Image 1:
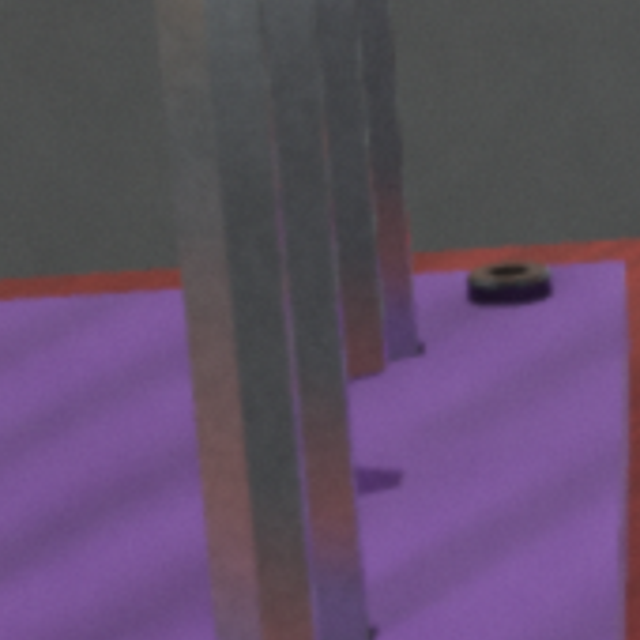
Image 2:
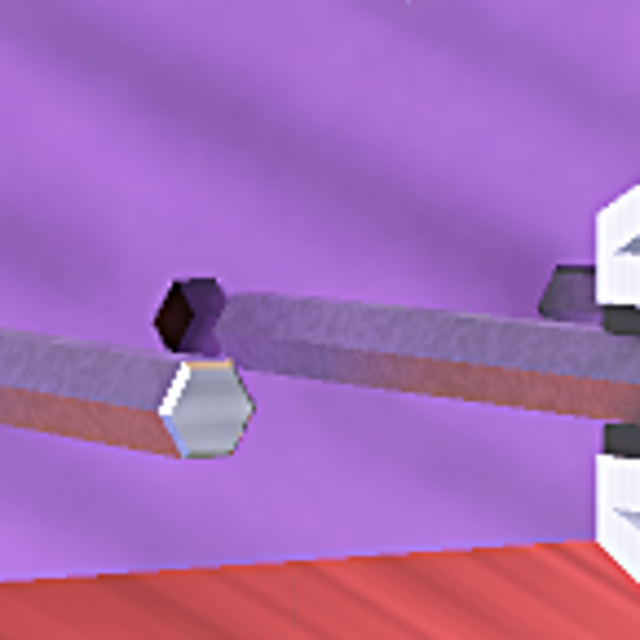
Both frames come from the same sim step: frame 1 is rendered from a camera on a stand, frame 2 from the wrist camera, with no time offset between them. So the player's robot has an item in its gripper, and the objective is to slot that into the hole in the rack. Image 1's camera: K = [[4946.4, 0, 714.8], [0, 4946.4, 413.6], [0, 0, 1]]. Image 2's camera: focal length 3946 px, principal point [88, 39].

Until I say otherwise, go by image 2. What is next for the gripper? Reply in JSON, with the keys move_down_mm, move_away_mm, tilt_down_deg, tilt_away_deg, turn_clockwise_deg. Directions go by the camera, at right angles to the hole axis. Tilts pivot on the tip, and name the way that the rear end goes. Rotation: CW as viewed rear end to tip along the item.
{"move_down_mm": -0.1, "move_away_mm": 0.0, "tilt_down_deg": 0, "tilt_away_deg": 0, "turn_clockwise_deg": 0}
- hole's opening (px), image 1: [356, 481]
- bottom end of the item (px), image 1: [348, 372]
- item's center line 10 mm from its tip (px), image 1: [327, 142]
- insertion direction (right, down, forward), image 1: [0.06, 0.96, 0.28]
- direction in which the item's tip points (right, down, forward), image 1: [0.07, 0.96, 0.28]
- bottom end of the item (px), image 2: [248, 329]
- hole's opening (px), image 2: [196, 321]
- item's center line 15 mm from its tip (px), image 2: [428, 351]
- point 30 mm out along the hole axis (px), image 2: [570, 368]
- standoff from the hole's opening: 4.9 mm
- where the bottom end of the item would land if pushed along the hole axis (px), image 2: [195, 322]
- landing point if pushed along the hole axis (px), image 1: [357, 481]

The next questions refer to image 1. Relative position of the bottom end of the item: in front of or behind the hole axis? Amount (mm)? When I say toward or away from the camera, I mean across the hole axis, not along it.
0.1 mm in front
